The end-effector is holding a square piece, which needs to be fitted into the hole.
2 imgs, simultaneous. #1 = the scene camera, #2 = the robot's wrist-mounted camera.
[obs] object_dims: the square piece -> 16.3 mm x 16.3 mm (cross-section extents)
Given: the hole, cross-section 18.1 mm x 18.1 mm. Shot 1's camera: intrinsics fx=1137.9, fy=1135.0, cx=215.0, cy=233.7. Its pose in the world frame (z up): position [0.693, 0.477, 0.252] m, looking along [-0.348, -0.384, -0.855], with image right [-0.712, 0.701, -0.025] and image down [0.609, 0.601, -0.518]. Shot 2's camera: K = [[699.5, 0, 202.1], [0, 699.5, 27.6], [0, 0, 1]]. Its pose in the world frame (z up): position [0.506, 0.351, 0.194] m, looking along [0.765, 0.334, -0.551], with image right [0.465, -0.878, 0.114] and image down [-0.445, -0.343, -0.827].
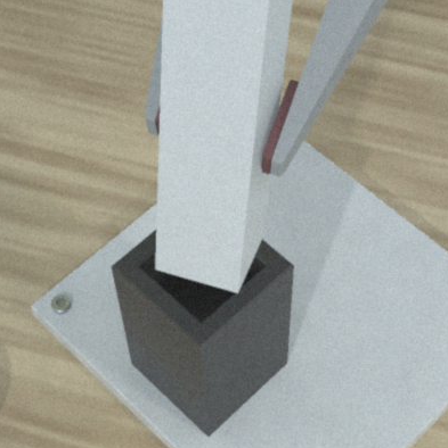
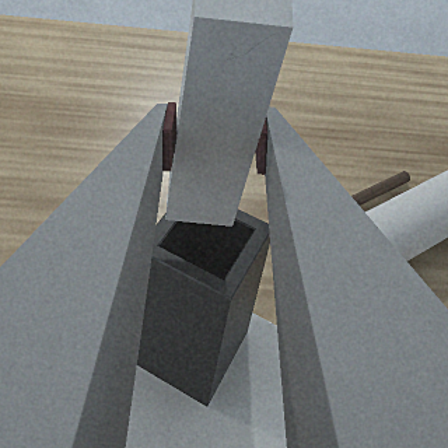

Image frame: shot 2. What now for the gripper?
Swing the square piece's top 15 degrees farther from the camera, pivoting on its tip. Turn it 27 degrees clockwise, as seen from its top. Shift the square piece 3.6 mm right and 2.9 mm closer to the camera. Then slide it straight in.
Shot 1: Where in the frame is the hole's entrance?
(202, 264)
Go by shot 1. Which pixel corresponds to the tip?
(210, 252)
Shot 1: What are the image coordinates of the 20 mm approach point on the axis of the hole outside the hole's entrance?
(198, 211)
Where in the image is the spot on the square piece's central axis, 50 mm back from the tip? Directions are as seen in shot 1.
(227, 34)
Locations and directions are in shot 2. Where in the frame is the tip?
(200, 192)
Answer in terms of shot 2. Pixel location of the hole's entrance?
(207, 236)
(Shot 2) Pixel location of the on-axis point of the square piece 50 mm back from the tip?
(227, 67)
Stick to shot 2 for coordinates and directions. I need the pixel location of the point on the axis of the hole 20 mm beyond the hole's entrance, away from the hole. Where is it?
(217, 181)
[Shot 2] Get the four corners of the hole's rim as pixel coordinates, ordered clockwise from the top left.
(193, 199), (254, 228), (223, 279), (158, 245)
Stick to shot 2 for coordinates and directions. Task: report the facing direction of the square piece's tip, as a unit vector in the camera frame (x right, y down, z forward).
[-0.11, 0.66, 0.74]
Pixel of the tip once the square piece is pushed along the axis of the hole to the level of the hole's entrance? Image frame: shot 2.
(195, 225)
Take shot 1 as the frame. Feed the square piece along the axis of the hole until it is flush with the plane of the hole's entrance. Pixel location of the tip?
(212, 282)
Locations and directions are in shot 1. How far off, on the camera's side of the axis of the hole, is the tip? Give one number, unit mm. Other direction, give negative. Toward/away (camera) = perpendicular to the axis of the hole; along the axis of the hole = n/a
4.2
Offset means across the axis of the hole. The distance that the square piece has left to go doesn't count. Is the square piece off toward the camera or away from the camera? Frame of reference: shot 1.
toward the camera
